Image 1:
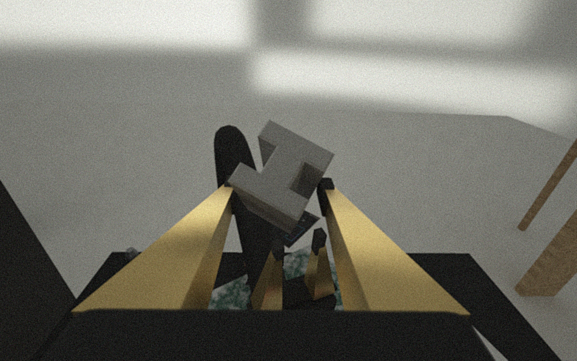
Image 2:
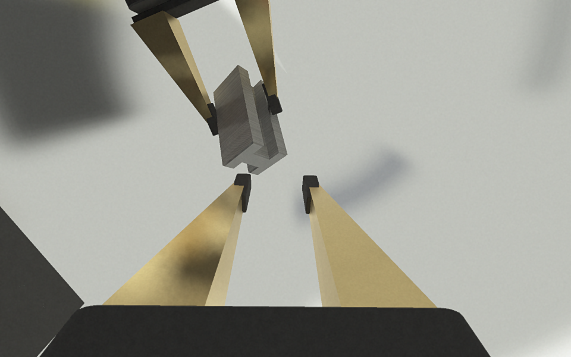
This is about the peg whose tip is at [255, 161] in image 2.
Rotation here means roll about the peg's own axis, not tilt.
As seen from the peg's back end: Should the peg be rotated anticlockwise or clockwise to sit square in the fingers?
Anticlockwise

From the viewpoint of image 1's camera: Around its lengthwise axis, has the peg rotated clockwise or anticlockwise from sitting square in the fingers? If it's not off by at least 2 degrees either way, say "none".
Clockwise

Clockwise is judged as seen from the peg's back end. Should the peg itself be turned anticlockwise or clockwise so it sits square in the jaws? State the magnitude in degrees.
Anticlockwise, 28.5 degrees

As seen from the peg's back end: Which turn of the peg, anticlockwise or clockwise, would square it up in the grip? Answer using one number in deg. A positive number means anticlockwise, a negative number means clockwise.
28.5
